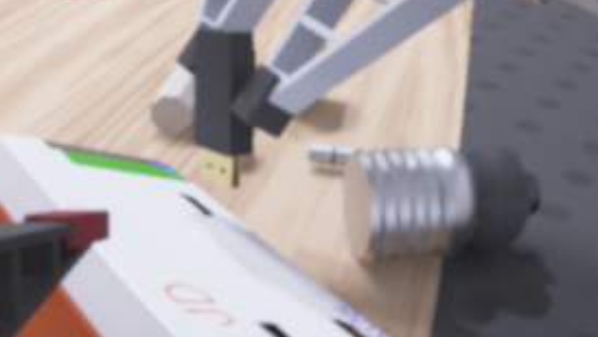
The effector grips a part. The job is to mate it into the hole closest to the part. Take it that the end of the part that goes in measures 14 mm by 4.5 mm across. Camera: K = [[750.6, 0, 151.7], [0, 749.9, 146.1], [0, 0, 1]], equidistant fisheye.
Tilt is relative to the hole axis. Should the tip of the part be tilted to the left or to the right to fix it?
The tip should be tilted to the left.
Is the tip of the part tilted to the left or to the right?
The tip is tilted to the right.
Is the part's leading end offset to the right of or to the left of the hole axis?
Right
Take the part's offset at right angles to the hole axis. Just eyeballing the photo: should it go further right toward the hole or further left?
It should go further left.
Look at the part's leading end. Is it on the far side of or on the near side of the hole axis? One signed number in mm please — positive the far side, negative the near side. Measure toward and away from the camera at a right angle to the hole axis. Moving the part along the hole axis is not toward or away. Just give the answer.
-3.4
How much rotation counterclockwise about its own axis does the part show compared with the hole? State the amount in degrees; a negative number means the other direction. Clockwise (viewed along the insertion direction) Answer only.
-1
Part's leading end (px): (222, 182)
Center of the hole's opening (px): (197, 204)
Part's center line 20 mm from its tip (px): (223, 109)
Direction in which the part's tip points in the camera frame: [0.01, 0.97, 0.24]
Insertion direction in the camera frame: [-0.34, 0.91, 0.23]
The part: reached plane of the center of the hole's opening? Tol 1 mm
No
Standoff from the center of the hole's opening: 9.6 mm
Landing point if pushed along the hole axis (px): (210, 213)
